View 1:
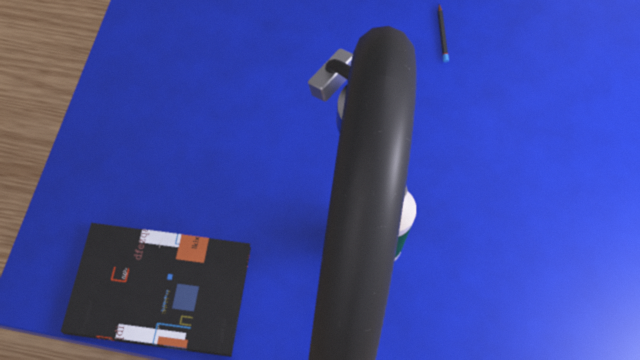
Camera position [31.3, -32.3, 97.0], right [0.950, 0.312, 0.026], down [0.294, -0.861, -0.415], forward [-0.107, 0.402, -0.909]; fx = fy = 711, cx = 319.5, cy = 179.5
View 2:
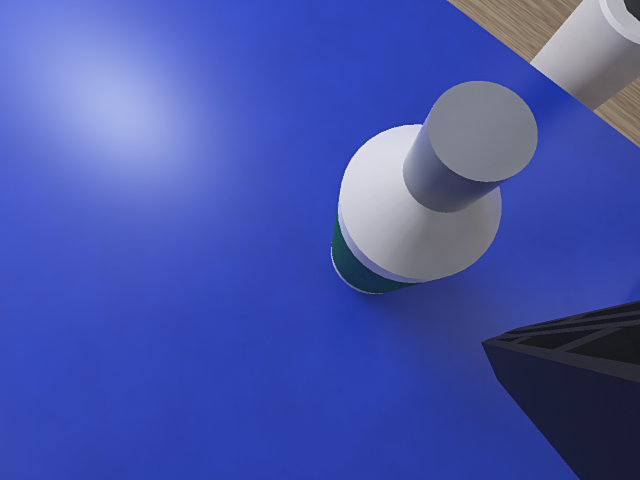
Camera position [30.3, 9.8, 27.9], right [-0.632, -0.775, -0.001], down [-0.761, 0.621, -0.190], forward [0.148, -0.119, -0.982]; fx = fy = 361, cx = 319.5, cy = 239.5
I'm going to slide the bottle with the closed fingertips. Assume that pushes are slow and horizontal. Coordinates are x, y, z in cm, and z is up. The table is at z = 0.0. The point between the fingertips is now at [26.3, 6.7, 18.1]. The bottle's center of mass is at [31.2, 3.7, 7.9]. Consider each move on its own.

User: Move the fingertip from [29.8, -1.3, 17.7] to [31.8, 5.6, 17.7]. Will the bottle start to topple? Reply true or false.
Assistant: true

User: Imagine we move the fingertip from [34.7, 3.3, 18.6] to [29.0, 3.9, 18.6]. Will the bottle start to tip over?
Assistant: Yes.
